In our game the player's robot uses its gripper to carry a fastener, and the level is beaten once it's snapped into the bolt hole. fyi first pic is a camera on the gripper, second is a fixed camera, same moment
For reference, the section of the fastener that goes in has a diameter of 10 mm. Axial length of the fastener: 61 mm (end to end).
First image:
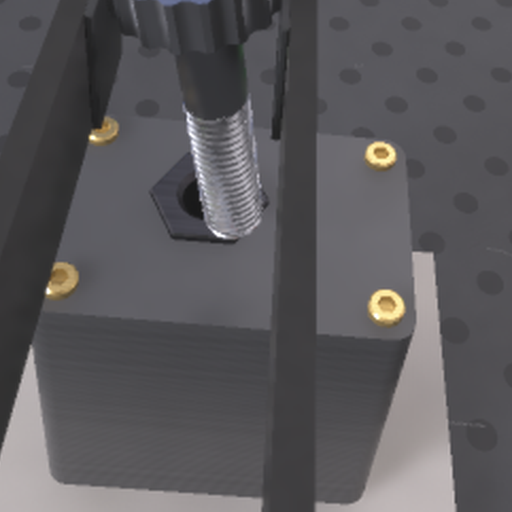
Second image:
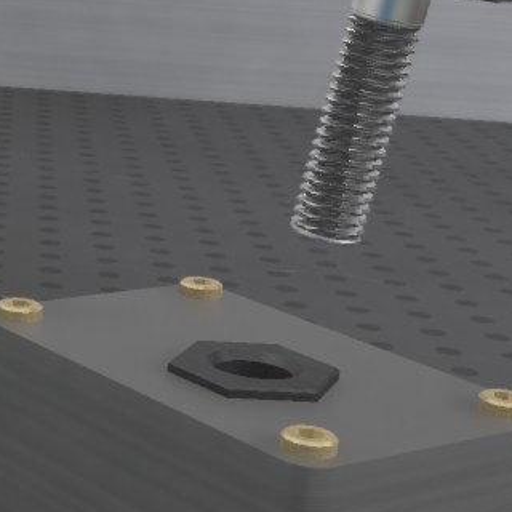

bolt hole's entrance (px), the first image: [209, 193]
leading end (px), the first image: [234, 215]
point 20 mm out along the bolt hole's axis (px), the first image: [214, 122]
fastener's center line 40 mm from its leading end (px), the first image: [209, 52]
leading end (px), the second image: [324, 234]
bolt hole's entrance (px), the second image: [254, 363]
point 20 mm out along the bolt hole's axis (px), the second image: [271, 217]
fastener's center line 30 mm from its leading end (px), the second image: [384, 23]
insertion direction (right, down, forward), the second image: [-0.06, 0.97, 0.23]
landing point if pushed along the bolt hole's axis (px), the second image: [311, 339]
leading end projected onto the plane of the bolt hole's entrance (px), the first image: [229, 268]
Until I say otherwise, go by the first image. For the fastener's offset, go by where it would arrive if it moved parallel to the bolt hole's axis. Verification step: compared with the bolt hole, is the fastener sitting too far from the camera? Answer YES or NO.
NO
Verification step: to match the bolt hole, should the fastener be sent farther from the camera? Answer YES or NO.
YES
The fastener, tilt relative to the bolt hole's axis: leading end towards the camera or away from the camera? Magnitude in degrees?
away, 4°
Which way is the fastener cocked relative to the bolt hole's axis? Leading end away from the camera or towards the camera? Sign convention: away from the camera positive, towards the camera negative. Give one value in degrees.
+4
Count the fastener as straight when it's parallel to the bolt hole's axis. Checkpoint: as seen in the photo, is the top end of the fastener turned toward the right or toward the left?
left
